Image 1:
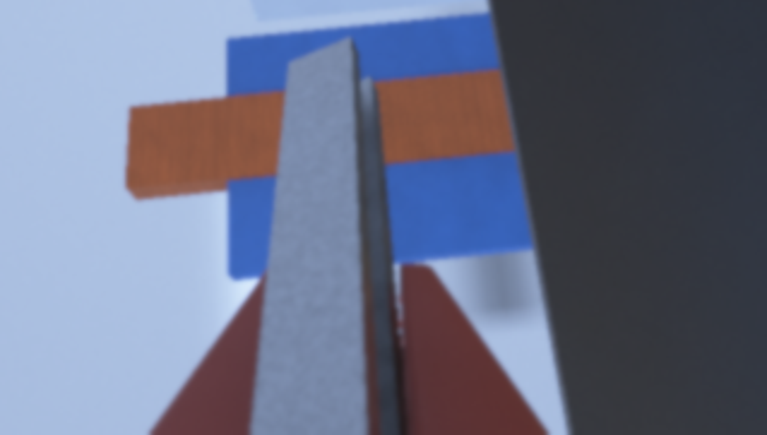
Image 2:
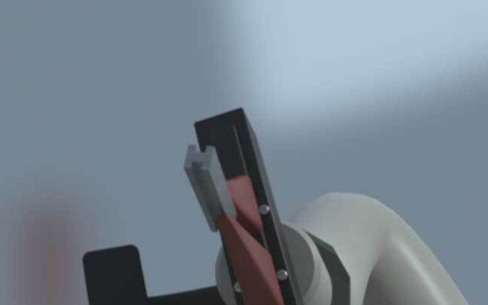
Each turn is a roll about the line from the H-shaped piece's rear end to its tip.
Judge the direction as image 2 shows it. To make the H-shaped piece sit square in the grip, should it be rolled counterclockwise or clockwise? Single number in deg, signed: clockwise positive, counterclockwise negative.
-23
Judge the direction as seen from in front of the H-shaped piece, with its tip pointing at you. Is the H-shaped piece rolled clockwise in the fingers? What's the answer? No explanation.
Yes
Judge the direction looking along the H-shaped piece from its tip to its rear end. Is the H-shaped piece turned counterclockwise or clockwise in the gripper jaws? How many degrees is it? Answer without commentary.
23 degrees clockwise
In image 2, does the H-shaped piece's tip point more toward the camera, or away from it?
Toward
